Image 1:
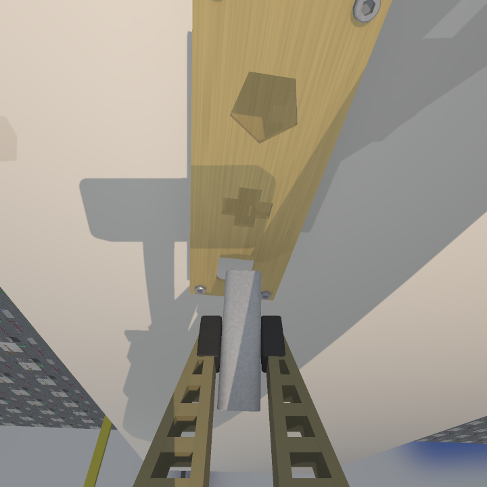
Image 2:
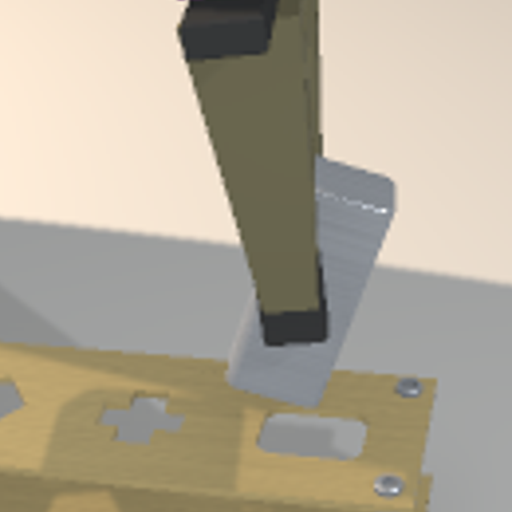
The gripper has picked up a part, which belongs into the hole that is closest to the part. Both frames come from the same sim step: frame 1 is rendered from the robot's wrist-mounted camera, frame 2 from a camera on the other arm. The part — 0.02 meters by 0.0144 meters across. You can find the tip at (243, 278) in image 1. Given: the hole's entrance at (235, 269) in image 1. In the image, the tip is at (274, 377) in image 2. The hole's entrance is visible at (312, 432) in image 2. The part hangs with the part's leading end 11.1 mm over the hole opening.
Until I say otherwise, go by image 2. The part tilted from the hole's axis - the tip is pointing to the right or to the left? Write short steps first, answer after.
Tip at (274, 377)
30 mm back along its center line: (317, 260)
If it were straight, that would be at (269, 251)
The difference has a component of 47.3 px to the right
At about 5.13 px/mm, that's 47.3 / 5.13 = 9.2 mm
Its rear end leans asin(9.2 / 30) = 18° that way, so its tip points to the left
=> Left
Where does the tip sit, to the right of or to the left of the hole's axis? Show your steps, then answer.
Tip at (274, 377), hole at (312, 432)
Gap along the axis ≈ 11.1 mm
Pushed straight in, it lands at (276, 420)
Its miss has a component of 36.4 px to the left
Scale that way ≈ 4.75 px/mm
Offset = 36.4 / 4.75 = 7.7 mm
=> Left
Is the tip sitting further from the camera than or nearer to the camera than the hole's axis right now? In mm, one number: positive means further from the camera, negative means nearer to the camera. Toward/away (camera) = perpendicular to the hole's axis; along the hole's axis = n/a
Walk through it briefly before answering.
Image 2: tip at (274, 377), hole at (312, 432)
Image 1: tip at (243, 278), hole at (235, 269)
Let g be the gap along the axis, d the offset away from image 2's camera, and s the offset to the right in image 2
s ≈ -7.7 mm
In image 2 it looks 11.5 mm out along the axis: 0.8 g + 0.6 d + 0.01 s = 11.5
In image 1 it looks 3.7 mm across the axis (right is positive): 0.99 d + 0.1 s = 3.7
Solving: g = 11.1 mm, d = 4.5 mm
=> 4.5
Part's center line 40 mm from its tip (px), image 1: (239, 382)
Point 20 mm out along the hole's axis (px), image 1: (234, 306)
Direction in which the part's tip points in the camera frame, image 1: [0.04, -0.90, 0.44]
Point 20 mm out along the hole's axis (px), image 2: (311, 352)
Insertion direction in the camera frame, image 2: [0.00, 0.80, 0.60]
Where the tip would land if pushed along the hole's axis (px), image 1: (243, 258)
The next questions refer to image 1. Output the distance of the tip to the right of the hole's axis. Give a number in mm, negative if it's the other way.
3.8
